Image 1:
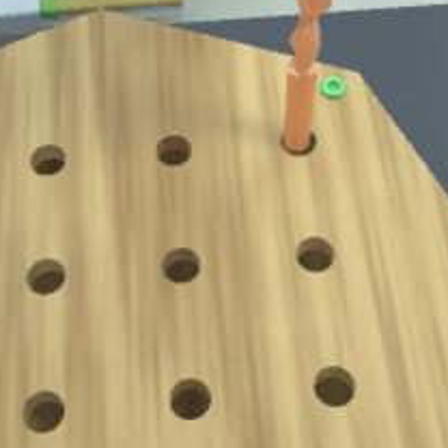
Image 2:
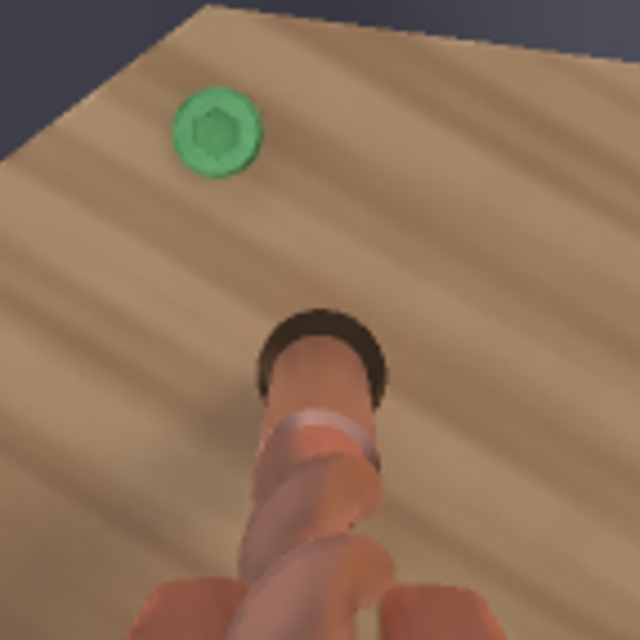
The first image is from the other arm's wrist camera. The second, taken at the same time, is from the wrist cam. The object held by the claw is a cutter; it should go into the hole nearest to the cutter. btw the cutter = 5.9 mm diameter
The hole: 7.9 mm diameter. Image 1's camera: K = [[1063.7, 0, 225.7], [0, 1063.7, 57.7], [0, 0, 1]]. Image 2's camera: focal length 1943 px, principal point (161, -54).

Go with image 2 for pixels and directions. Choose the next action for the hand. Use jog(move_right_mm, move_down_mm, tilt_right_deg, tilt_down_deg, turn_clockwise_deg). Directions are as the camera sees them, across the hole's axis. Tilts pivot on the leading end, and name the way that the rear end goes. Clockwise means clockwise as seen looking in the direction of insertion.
jog(0.1, -0.5, 0, 0, 0)
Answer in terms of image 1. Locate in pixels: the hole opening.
(298, 140)
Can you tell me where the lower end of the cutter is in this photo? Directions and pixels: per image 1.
(296, 141)
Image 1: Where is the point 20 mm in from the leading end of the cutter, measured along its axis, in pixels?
(300, 88)
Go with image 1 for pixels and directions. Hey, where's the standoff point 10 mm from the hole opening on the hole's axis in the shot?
(300, 115)
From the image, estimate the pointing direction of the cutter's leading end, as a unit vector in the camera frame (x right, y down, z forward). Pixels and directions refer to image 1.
[0.01, 0.60, 0.80]
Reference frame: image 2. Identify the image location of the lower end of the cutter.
(319, 382)
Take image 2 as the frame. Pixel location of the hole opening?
(321, 374)
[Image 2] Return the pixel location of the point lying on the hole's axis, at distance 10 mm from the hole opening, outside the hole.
(321, 401)
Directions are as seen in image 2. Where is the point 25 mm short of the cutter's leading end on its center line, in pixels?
(318, 461)
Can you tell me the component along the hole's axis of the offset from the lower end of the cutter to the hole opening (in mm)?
0.2
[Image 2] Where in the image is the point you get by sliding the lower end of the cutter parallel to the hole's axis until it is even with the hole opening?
(319, 382)
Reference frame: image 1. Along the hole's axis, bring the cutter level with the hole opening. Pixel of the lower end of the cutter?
(296, 141)
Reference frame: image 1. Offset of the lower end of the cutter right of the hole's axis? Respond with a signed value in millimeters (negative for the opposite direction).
-0.4
